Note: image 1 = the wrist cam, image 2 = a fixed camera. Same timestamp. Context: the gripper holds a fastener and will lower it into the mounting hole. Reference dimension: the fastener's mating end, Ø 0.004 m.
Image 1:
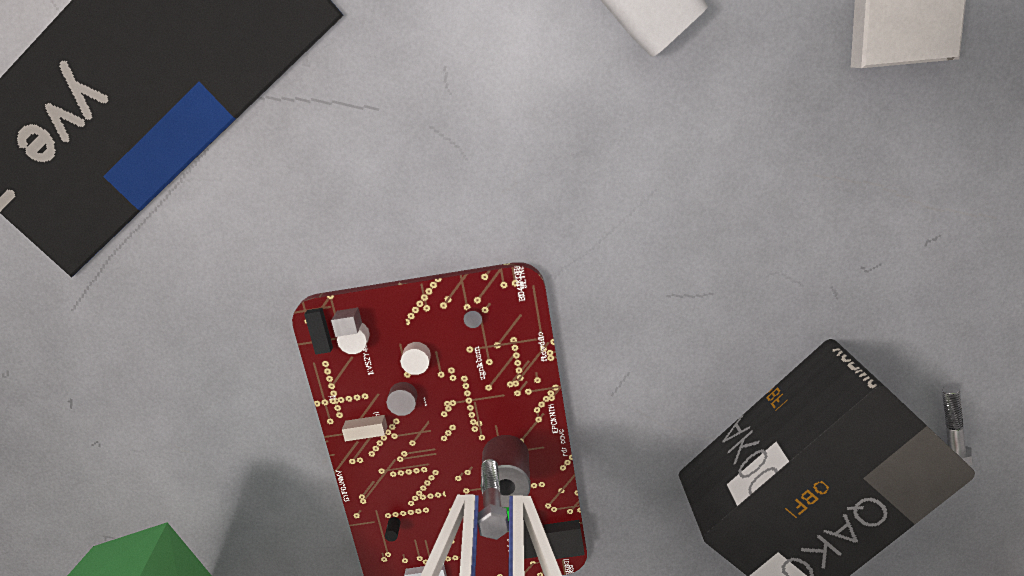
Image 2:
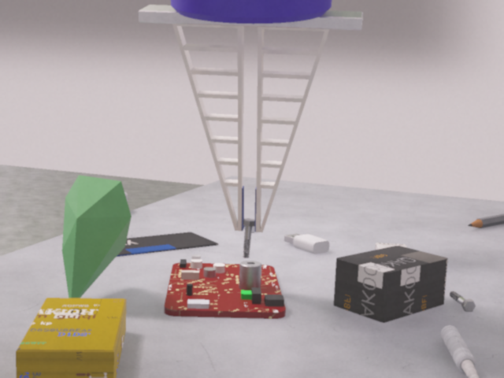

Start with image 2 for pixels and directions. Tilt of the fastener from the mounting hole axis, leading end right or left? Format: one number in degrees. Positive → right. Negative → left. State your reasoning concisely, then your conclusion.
Leading end at (245, 257)
20 mm back along its center line: (249, 222)
If it were straight, that would be at (247, 222)
The difference has a component of 1.9 px right
At about 1.82 px/mm, that's 1.9 / 1.82 = 1.0 mm
Its tail end leans asin(1.0 / 20) = 3° that way, so its leading end points left
Final answer: -3

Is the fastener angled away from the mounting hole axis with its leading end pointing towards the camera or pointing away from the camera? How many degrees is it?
away, 2°

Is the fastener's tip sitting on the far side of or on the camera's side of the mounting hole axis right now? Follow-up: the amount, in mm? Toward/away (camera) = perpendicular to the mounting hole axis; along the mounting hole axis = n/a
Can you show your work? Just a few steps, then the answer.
Image 2: leading end at (245, 257), mounting hole at (250, 263)
Image 1: leading end at (489, 465), mounting hole at (505, 487)
Let g be the gap along the axis, d the offset away from image 2's camera, and s the offset to the right in image 2
s ≈ -2.9 mm
In image 2 it looks 3.1 mm out along the axis: 0.97 g + 0.26 d = 3.1
In image 1 it looks -4.9 mm out along the axis: 0.57 g - 0.82 d - 0.09 s = -4.9
Solving: g = 1.3 mm, d = 7.2 mm
Final answer: far side, 7.2 mm
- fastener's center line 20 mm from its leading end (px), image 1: (493, 522)
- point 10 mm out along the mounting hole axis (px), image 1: (505, 513)
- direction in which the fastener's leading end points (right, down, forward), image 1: [-0.07, -0.36, 0.93]
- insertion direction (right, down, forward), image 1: [-0.01, -0.33, 0.94]
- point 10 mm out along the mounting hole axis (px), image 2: (251, 245)
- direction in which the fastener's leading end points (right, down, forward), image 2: [-0.09, 0.97, 0.20]
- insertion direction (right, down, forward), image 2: [-0.04, 0.99, 0.16]
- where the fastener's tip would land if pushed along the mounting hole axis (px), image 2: (245, 259)
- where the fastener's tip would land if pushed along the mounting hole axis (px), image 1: (489, 462)
